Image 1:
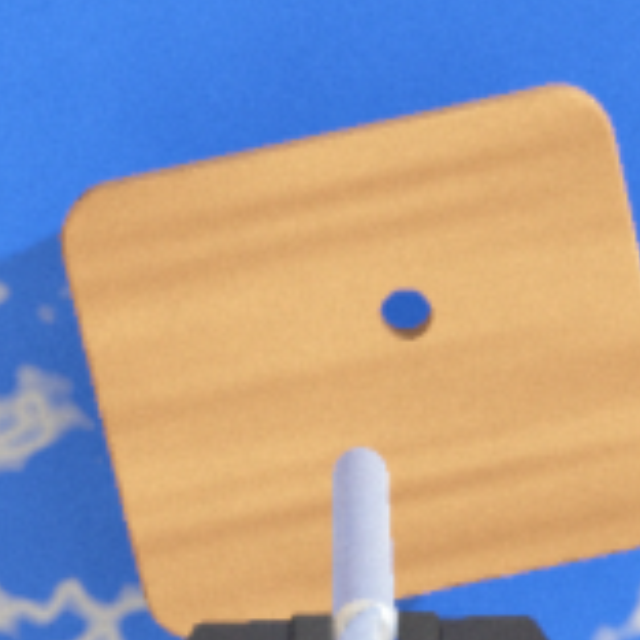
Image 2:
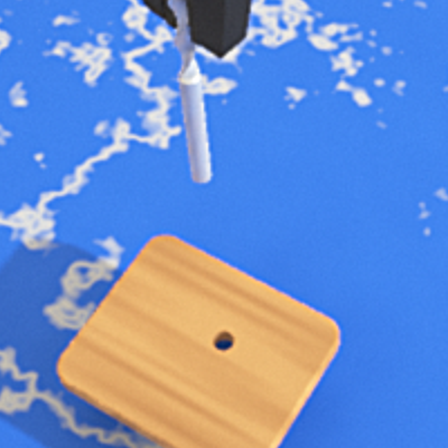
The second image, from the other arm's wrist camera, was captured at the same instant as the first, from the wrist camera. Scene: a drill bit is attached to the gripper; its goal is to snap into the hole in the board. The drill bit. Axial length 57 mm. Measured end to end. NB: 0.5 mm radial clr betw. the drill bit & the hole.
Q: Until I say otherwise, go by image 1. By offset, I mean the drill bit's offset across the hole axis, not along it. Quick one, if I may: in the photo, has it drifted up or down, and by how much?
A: Up, 2.7 mm

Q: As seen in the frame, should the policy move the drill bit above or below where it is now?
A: Below

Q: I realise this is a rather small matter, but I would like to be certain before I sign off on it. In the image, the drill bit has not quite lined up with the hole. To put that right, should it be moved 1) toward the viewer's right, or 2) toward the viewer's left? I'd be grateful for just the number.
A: 1

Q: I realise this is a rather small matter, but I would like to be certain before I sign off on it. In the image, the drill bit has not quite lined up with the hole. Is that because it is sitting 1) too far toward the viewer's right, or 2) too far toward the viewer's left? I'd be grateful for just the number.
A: 2

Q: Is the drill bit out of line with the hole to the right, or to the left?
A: left
